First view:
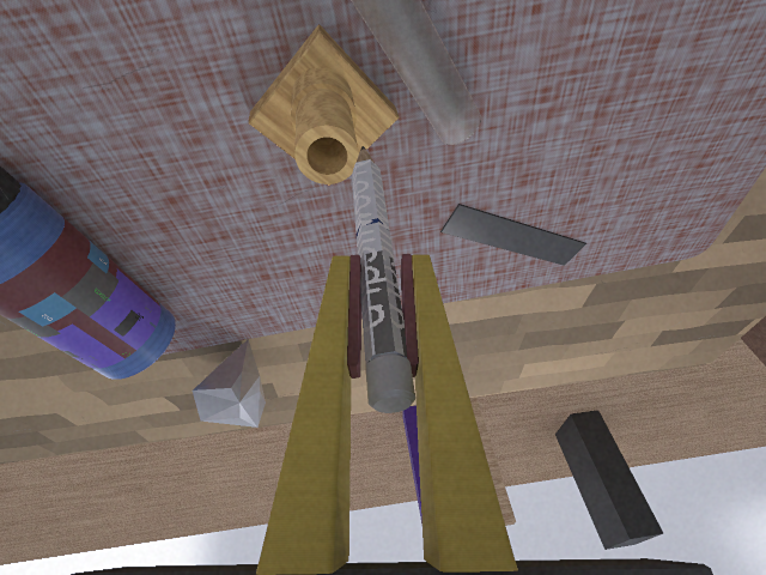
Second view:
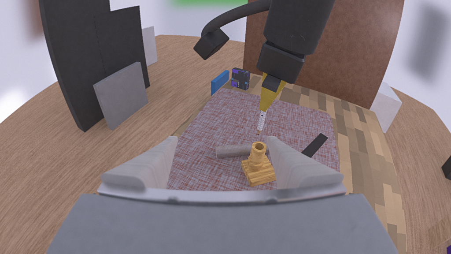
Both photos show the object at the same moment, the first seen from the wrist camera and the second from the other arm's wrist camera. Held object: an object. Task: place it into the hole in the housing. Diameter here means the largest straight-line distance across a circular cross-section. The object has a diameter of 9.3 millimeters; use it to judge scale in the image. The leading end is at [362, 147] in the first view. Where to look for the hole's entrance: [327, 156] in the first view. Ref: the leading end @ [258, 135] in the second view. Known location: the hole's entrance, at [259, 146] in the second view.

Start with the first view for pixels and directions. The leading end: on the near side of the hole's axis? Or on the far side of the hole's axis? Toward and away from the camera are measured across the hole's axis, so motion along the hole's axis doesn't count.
near side
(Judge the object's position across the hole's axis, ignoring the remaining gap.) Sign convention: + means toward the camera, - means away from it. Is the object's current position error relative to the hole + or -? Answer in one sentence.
The error is +.
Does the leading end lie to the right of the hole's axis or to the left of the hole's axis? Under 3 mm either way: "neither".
right
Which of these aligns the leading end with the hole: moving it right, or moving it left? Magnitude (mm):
left, 13.1 mm
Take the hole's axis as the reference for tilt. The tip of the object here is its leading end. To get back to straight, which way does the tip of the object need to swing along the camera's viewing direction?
Away from the camera
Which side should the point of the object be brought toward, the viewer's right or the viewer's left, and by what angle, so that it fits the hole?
The viewer's left, 3°
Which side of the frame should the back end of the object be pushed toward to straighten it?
Right
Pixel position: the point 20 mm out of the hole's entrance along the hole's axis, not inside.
[329, 186]
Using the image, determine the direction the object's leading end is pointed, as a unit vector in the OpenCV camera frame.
[-0.09, -0.77, 0.63]
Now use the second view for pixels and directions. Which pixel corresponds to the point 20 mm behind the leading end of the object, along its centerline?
[260, 126]
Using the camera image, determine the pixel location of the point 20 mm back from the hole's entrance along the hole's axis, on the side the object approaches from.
[261, 137]
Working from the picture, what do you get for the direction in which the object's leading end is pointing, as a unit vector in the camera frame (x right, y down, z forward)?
[-0.04, 0.73, 0.68]
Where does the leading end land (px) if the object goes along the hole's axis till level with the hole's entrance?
[257, 139]
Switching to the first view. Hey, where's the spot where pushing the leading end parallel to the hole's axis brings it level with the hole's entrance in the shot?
[360, 133]
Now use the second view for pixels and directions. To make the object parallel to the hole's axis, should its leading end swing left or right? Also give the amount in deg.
right, 1 deg
